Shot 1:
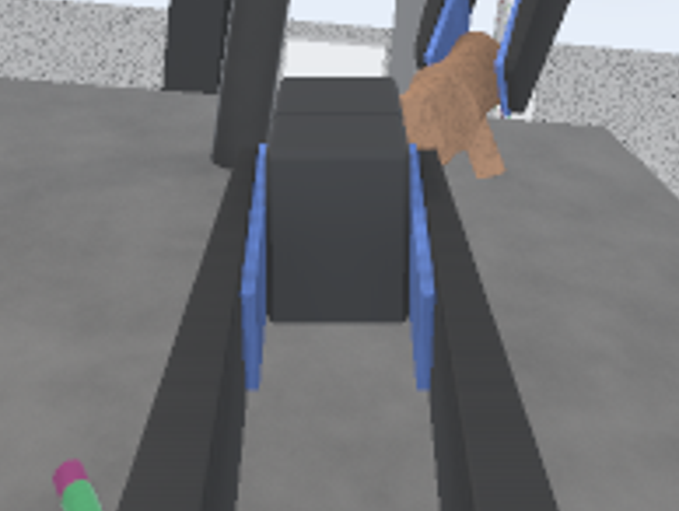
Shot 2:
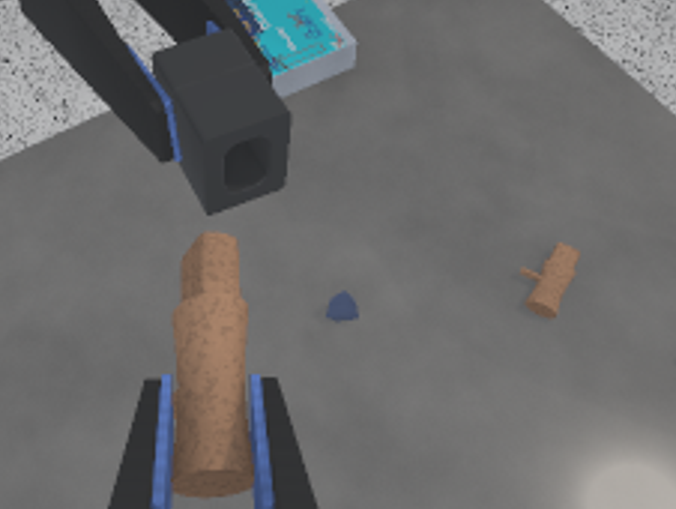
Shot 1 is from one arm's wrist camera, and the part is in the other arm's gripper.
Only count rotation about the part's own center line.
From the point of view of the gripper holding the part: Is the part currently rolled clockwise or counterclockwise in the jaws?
clockwise

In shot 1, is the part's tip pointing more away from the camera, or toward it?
toward

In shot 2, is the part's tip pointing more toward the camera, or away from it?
away

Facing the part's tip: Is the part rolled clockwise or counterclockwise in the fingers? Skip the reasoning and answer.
counterclockwise

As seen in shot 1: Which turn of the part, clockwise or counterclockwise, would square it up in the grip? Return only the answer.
clockwise
